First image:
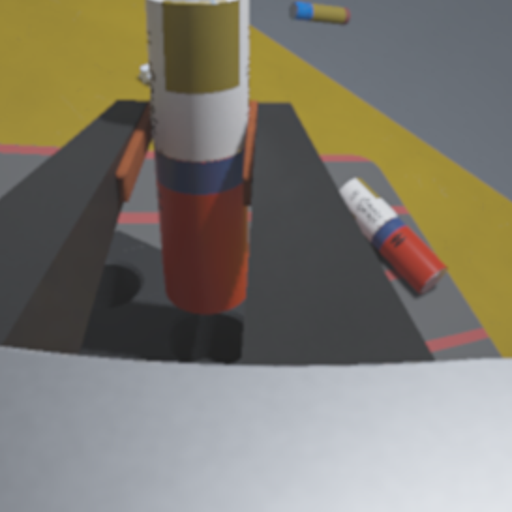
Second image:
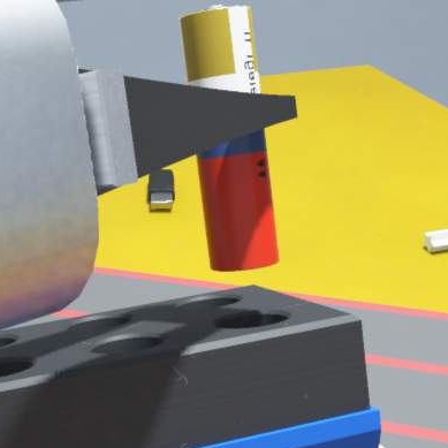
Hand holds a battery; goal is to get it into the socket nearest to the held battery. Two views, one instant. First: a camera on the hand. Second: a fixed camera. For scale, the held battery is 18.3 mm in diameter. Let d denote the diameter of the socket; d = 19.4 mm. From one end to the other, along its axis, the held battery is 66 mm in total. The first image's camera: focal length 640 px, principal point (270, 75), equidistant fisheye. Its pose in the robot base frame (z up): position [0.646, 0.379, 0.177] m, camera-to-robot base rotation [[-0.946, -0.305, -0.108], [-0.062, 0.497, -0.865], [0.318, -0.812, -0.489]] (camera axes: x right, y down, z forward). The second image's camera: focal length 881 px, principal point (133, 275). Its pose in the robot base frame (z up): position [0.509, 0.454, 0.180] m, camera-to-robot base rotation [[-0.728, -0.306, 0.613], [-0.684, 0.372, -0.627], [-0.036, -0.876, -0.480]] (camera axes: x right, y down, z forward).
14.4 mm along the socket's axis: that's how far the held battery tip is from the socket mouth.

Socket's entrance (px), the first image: (209, 336)
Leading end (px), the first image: (207, 288)
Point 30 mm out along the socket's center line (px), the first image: (204, 229)
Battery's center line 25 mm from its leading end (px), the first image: (202, 189)
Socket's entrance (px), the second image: (251, 318)
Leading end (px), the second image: (245, 265)
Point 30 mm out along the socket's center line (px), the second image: (237, 206)
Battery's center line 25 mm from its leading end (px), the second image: (233, 170)
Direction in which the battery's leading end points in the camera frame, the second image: [0.14, 0.98, 0.14]
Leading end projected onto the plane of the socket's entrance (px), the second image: (251, 318)
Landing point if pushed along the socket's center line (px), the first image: (209, 336)
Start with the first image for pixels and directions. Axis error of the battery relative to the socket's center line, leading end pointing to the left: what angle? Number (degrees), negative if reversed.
0
